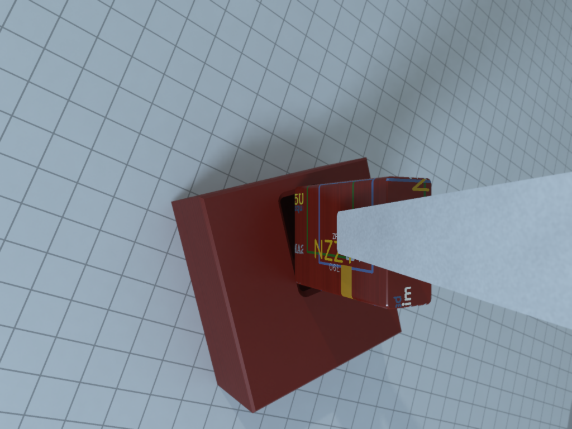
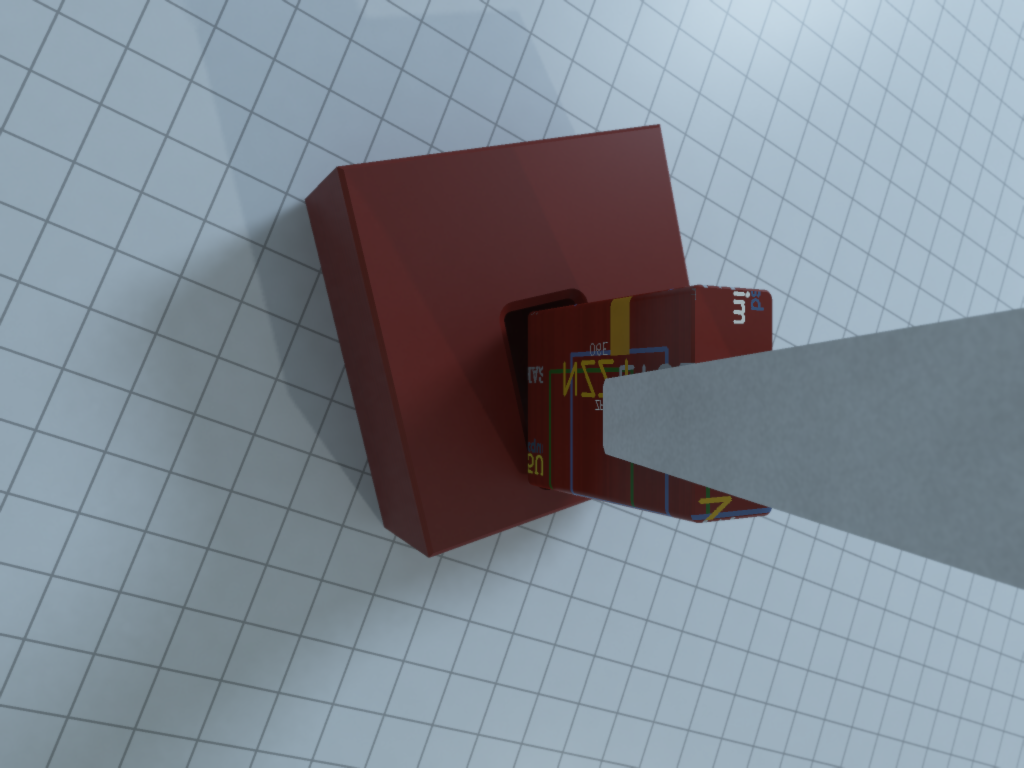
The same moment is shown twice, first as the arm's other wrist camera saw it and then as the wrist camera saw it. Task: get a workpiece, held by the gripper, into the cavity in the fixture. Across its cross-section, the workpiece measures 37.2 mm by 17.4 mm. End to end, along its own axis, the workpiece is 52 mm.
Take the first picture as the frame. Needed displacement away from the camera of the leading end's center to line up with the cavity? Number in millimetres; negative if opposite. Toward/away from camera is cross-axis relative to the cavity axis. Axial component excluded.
-0.2
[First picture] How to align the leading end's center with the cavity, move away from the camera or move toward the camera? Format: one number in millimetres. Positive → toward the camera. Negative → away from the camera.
0.2
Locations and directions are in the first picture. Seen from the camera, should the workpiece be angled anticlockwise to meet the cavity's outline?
Yes
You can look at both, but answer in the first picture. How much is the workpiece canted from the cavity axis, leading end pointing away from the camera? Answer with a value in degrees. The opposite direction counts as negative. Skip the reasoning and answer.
3
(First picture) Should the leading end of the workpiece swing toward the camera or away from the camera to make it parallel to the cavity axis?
Toward
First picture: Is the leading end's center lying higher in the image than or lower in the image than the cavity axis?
Higher
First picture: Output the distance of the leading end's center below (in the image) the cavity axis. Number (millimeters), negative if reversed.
-2.0
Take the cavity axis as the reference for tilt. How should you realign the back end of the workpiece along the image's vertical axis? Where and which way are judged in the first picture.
Tilt it up
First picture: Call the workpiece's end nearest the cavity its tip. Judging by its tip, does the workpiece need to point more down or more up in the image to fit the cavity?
down
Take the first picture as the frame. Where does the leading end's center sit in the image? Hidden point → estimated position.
(313, 234)
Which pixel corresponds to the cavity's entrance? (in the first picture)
(311, 239)
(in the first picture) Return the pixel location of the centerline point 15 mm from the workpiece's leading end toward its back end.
(335, 236)
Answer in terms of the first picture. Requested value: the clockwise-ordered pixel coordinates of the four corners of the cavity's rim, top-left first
(281, 197), (319, 187), (339, 278), (303, 293)
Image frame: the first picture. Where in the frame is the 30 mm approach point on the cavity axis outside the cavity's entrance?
(362, 242)
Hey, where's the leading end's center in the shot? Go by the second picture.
(561, 398)
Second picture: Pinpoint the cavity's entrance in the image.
(560, 388)
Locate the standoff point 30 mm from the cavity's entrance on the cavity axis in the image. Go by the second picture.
(638, 393)
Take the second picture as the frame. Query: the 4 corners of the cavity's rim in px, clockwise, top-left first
(506, 312), (578, 295), (611, 459), (542, 483)
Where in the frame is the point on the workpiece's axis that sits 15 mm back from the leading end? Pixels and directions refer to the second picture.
(600, 399)
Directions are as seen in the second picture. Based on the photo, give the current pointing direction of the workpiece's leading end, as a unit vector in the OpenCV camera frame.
[-0.47, 0.00, 0.88]
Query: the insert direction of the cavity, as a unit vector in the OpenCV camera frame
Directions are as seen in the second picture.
[-0.43, -0.02, 0.90]
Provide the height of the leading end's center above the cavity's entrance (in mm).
1.0 mm
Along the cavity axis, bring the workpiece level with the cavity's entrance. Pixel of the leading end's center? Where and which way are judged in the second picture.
(559, 397)
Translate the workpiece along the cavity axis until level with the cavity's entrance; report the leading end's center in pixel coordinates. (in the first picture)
(312, 234)
